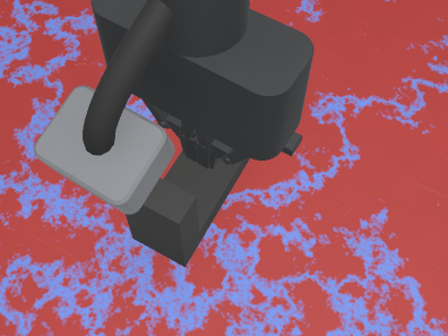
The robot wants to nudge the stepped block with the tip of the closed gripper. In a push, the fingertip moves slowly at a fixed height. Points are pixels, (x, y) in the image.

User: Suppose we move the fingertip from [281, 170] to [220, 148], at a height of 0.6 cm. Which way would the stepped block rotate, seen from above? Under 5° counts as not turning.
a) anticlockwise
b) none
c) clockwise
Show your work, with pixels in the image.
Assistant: In the image, it goes mostly left.
The center of mass is at [181, 199]. Projected to the push's height, it's at [182, 209].
The push's line passes above the center of mass.
Pushing left, above the center of mass, turns it counterclockwise.
Answer: a
